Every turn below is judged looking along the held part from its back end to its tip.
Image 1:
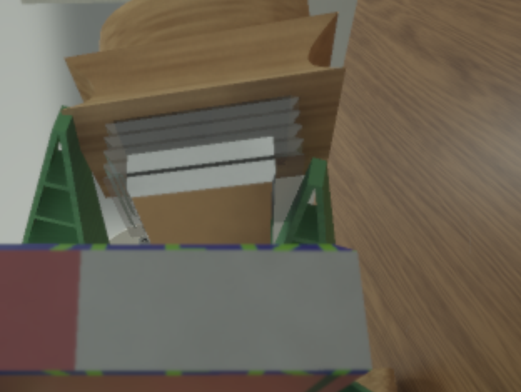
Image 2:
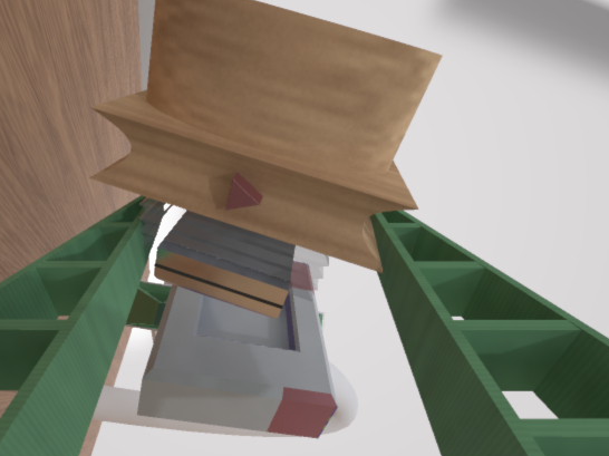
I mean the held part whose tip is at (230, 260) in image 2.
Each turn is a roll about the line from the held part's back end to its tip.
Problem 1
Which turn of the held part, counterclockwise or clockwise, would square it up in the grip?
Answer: Counterclockwise

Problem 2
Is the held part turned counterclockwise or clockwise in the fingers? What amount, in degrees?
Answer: 11° clockwise
